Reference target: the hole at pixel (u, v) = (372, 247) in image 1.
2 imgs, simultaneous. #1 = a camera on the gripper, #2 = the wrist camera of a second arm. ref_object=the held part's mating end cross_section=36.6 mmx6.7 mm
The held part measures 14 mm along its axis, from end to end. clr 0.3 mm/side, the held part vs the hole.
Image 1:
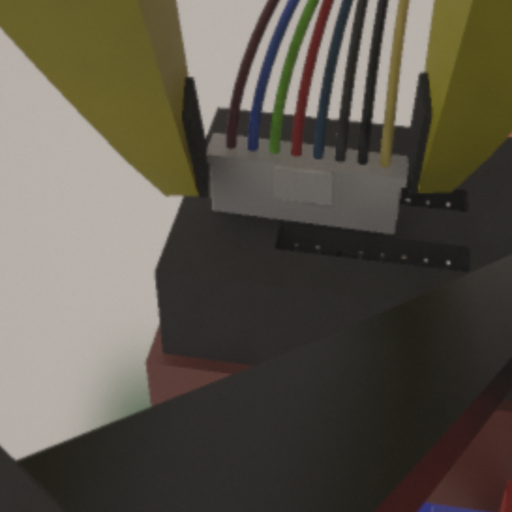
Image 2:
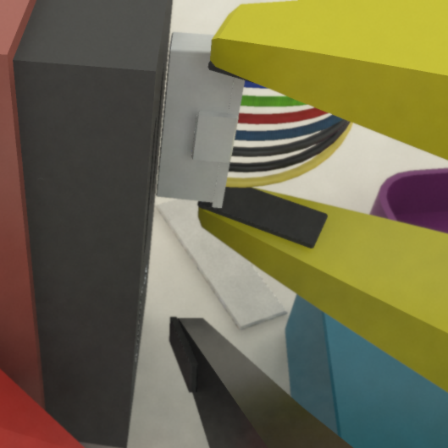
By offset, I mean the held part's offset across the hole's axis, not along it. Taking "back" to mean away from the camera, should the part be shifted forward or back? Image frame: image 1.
forward
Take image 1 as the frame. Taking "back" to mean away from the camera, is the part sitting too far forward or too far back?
too far back
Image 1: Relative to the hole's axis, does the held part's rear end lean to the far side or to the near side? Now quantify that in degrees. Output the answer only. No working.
0°
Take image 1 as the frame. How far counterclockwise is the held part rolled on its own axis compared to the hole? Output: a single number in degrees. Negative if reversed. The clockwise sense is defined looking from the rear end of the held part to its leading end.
-1
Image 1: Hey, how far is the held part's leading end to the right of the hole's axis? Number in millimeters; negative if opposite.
-13.8
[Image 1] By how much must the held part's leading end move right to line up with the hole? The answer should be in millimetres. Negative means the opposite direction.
13.8
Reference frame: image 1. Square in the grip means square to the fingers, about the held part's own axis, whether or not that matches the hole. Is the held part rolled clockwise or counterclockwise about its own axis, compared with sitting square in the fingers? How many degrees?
clockwise, 9°
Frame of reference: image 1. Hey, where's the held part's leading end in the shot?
(304, 212)
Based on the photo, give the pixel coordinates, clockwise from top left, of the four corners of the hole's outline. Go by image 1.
(280, 224), (469, 246), (470, 272), (274, 249)
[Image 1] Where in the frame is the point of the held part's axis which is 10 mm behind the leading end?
(306, 172)
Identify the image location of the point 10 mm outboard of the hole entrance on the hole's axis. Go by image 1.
(377, 208)
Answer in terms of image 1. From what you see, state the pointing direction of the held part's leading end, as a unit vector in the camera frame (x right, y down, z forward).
[-0.02, 0.77, 0.64]
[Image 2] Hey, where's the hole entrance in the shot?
(149, 193)
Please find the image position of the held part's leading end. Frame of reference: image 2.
(163, 120)
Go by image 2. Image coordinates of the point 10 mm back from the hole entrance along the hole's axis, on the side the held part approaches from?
(197, 197)
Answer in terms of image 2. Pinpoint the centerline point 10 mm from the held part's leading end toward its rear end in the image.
(213, 124)
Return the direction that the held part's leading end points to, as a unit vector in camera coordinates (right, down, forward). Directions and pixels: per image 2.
[-0.98, -0.11, 0.14]
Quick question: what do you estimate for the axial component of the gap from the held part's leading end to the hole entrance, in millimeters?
1.3 mm
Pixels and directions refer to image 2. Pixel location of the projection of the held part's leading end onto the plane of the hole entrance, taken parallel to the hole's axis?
(156, 119)
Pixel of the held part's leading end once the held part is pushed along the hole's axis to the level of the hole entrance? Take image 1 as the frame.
(304, 217)
